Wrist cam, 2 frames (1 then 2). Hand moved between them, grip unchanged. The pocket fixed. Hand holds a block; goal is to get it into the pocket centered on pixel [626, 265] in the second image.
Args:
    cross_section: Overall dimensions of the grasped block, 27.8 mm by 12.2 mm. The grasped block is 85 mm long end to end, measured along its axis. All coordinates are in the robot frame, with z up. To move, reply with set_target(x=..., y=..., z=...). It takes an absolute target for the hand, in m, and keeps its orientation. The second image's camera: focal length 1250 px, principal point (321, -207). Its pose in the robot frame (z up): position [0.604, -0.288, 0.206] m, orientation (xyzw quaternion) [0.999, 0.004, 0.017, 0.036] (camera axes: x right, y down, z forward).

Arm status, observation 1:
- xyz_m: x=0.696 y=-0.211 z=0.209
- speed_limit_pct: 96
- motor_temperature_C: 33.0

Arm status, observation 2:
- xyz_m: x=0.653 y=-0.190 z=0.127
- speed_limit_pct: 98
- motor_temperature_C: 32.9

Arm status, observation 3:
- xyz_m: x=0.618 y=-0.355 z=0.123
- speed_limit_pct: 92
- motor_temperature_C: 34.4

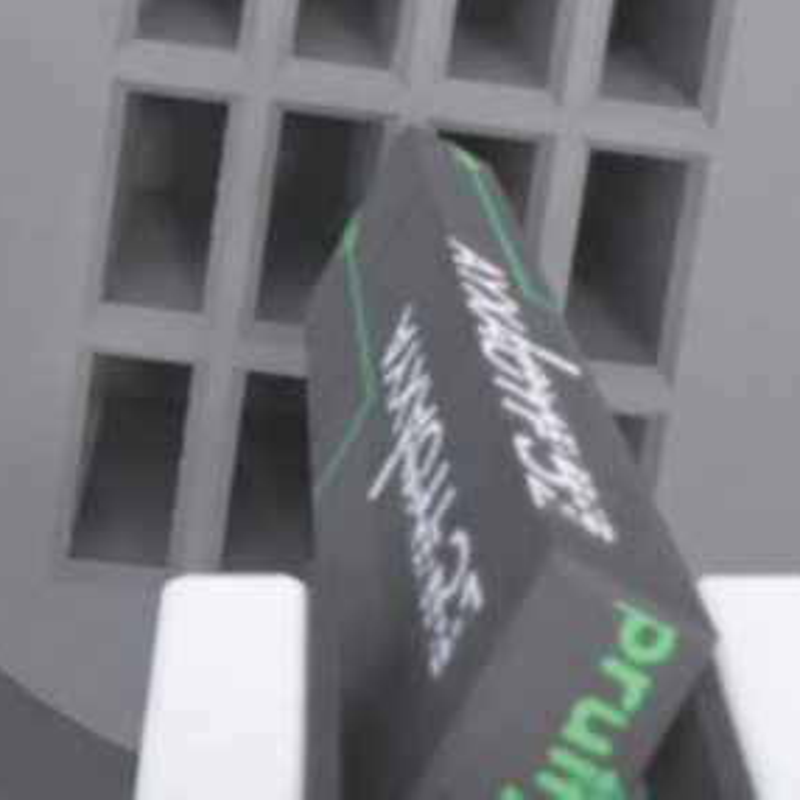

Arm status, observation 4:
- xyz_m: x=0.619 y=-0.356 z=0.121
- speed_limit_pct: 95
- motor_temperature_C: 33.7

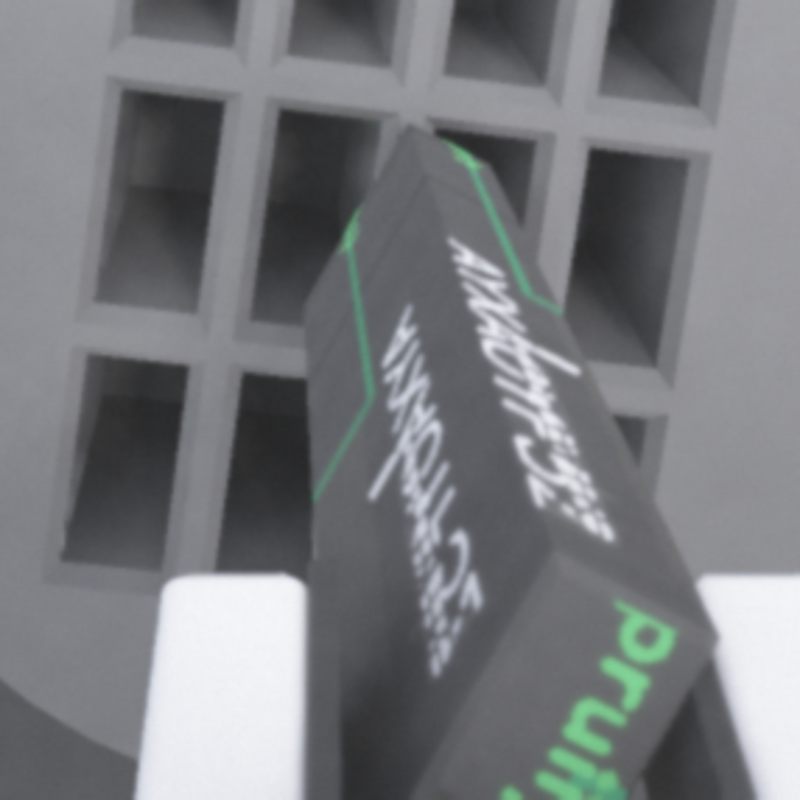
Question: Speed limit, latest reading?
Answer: 95%
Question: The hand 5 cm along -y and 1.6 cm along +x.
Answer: set_target(x=0.635, y=-0.406, z=0.121)
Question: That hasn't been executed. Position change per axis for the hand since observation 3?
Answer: x=0.001 y=-0.001 z=-0.002
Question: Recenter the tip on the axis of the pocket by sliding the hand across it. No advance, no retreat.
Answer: set_target(x=0.650, y=-0.362, z=0.121)
